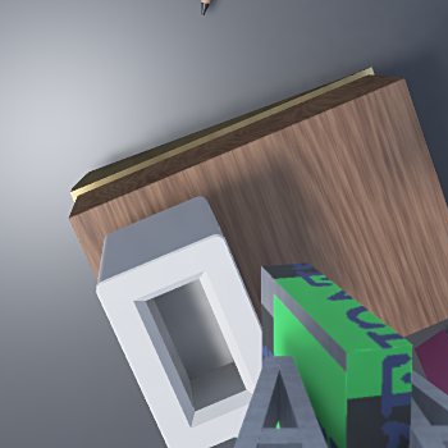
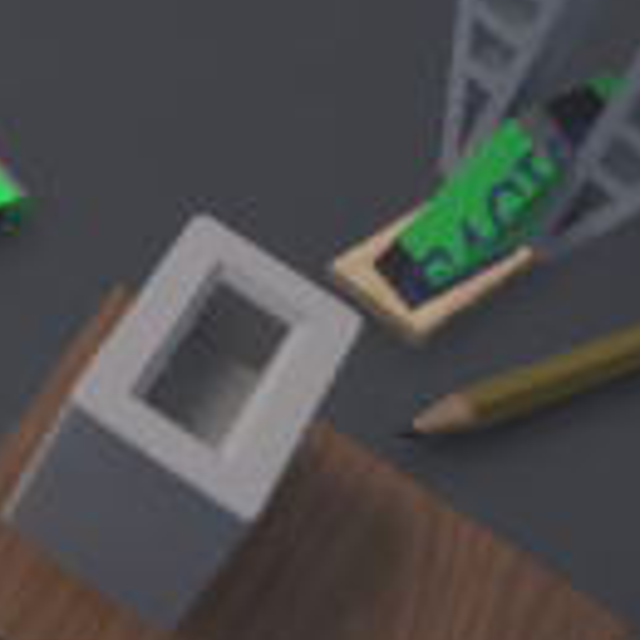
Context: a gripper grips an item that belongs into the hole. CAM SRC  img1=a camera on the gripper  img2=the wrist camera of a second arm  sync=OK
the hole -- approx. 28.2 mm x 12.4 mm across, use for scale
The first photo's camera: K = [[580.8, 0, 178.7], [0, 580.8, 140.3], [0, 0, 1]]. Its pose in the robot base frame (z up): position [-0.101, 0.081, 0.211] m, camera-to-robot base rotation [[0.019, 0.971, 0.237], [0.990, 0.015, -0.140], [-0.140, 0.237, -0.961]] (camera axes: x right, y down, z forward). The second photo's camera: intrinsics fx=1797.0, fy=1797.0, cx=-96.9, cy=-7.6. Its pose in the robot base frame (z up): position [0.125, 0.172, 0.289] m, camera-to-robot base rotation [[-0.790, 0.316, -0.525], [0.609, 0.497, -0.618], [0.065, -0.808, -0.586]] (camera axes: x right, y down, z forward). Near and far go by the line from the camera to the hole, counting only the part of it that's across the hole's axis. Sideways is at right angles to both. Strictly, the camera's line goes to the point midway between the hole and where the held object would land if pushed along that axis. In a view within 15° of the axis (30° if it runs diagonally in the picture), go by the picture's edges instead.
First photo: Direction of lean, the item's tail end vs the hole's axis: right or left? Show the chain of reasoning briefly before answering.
Leading end at (284, 334)
20 mm back along its center line: (336, 399)
If it were straight, that would be at (323, 408)
The difference has a component of 15.8 px right
At about 7.63 px/mm, that's 15.8 / 7.63 = 2.1 mm
Its tail end leans asin(2.1 / 20) = 6° that way, so its leading end points left
Answer: right
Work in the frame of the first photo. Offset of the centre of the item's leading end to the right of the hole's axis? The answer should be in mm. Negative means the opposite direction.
16.2
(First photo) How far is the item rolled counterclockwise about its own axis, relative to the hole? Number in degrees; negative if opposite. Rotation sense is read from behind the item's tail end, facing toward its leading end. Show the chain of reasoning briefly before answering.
Across its leading end, its midline runs from (261, 336) to (307, 332)
Matched to the hole, that would run from (263, 345) to (306, 324)
So it's rolled about 21° clockwise
Answer: -21
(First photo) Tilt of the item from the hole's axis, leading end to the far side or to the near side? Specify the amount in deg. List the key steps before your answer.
Leading end at (284, 334)
20 mm back along its center line: (336, 399)
If it were straight, that would be at (323, 408)
The difference has a component of 3.8 px to the near side
At about 6.88 px/mm, that's 3.8 / 6.88 = 0.6 mm
Its tail end leans asin(0.6 / 20) = 2° that way, so its leading end points to the far side
Answer: 2 deg to the far side
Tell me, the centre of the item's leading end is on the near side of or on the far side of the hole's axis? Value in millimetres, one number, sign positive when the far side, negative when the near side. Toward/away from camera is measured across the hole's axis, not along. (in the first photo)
-12.5
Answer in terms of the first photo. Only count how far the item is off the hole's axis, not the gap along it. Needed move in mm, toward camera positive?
-12.5 mm
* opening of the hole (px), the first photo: (198, 351)
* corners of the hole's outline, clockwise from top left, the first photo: (145, 305), (200, 282), (248, 395), (195, 417)
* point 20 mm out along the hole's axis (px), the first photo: (209, 407)
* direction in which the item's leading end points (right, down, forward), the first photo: [-0.16, -0.09, 0.98]
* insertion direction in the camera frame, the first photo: [-0.07, -0.15, 0.99]
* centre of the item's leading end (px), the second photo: (442, 260)
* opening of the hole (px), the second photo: (225, 355)
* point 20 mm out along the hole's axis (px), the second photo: (281, 269)
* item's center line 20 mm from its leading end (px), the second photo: (530, 172)
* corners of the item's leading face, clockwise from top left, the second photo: (369, 264), (473, 211), (512, 257), (410, 312)
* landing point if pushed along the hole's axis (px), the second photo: (357, 373)
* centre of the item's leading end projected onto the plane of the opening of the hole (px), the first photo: (252, 273)
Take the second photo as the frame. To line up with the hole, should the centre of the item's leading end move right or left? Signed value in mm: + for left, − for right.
16.2
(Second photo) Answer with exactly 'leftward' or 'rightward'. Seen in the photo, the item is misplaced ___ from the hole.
rightward
